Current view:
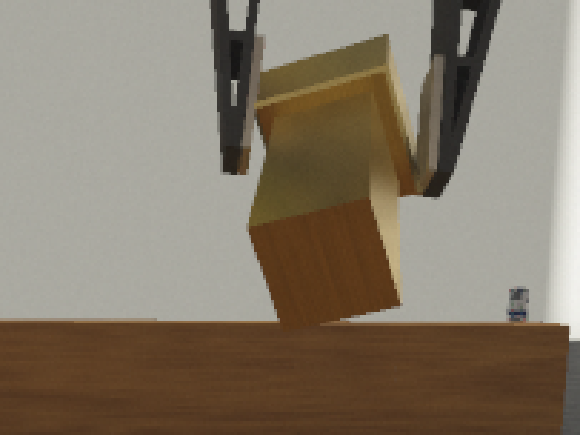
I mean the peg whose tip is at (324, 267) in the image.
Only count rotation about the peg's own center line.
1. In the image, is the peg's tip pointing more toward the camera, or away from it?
toward
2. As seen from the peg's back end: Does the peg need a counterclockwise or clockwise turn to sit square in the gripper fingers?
counterclockwise
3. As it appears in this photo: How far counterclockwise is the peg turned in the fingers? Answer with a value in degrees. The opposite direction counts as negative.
25.0
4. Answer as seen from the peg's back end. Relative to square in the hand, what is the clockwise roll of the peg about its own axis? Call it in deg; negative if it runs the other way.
25.0
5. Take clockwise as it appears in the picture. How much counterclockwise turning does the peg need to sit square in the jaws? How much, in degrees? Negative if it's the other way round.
-25.0
